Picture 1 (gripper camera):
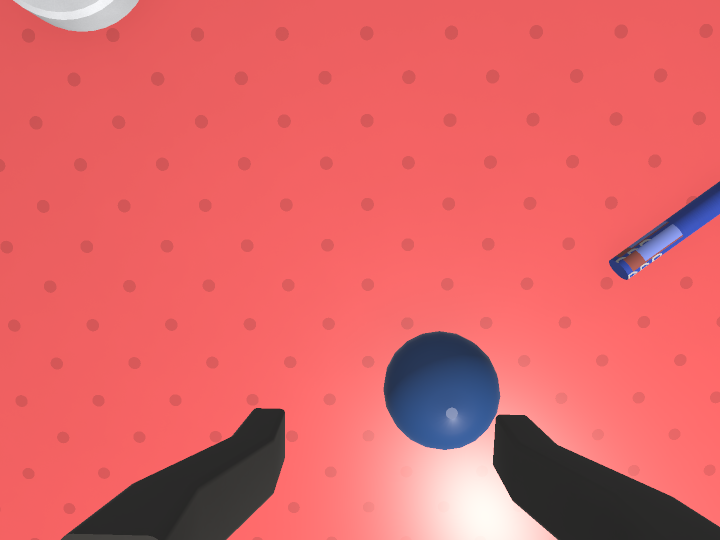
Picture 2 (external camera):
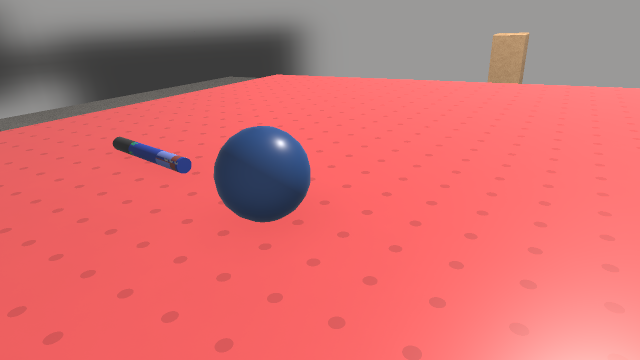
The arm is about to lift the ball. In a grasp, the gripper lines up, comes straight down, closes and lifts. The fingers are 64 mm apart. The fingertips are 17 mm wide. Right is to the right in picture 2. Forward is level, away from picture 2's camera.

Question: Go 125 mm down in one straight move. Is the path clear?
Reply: No.
